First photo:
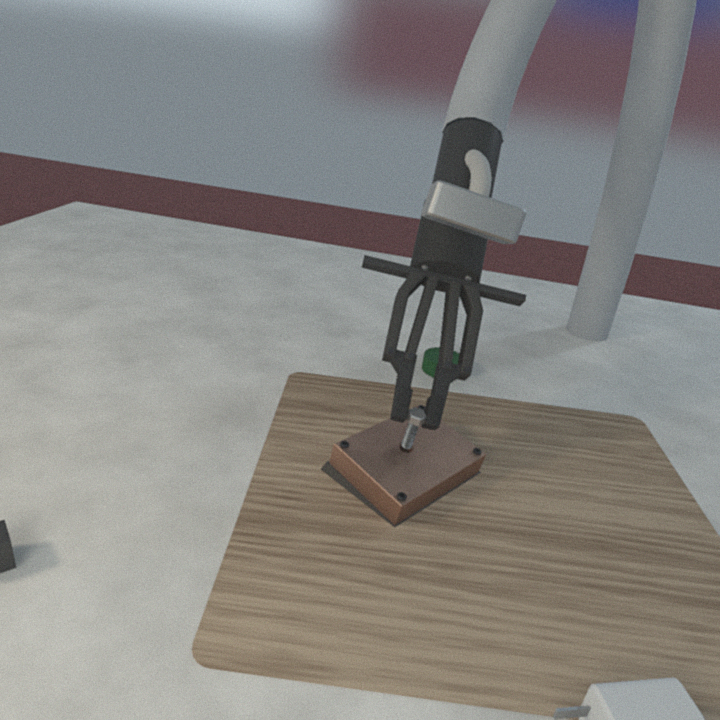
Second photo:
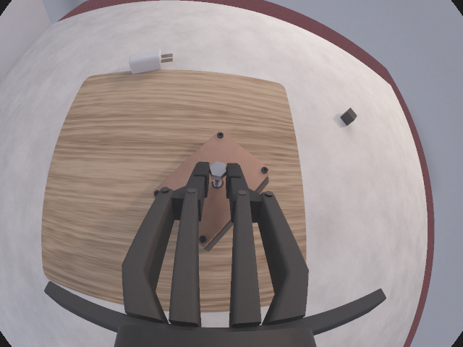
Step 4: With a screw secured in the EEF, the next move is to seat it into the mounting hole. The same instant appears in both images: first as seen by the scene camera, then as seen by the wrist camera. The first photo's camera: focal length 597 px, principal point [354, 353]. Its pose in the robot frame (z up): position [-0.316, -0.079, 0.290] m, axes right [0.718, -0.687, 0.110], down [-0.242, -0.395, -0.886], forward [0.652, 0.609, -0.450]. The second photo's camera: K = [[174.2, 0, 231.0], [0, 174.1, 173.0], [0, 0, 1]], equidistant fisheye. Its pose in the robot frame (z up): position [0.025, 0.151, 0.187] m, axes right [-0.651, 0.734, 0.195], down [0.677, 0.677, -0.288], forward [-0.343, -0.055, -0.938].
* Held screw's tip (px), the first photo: [406, 445]
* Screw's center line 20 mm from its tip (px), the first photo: [413, 425]
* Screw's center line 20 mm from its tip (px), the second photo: [217, 174]
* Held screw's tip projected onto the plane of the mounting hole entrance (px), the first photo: [406, 446]
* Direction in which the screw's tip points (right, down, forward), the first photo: [-0.21, 0.82, 0.53]
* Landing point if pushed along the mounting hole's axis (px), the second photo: [217, 183]
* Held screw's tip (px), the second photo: [217, 183]
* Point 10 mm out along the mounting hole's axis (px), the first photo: [409, 437]
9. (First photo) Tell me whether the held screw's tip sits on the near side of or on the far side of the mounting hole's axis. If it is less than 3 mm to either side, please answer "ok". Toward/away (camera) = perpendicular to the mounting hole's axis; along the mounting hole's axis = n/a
ok
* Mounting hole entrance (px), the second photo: [217, 182]
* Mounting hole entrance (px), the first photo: [406, 447]
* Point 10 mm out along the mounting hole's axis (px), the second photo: [217, 178]
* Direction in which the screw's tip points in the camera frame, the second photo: [-0.09, 0.38, 0.92]
